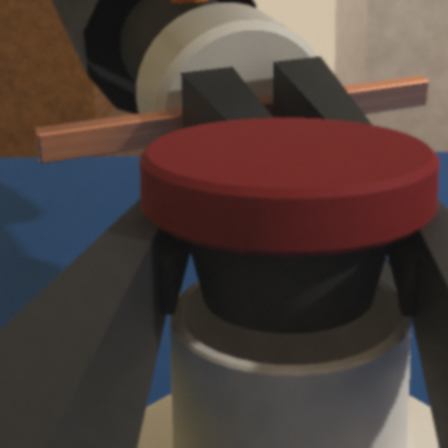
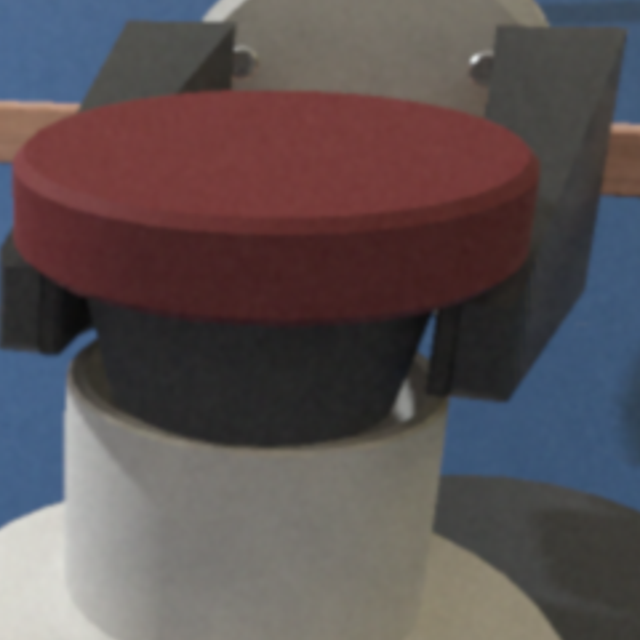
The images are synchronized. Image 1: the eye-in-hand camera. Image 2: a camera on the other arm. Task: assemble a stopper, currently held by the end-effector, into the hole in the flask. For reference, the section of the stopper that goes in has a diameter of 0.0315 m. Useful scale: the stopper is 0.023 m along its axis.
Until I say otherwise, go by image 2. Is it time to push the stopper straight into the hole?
No. Move the stopper 4 mm further from the camera. Then guide it straight in.
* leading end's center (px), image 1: (288, 293)
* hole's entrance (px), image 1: (290, 307)
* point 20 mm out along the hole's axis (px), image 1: (290, 178)
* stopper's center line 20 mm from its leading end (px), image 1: (289, 167)
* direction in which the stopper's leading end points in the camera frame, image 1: [-0.01, 0.99, 0.16]
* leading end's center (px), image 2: (249, 386)
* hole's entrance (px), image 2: (252, 372)
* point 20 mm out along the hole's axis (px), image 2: (267, 170)
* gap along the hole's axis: 0 mm
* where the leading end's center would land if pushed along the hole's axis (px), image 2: (249, 389)
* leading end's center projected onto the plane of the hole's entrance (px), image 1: (288, 295)
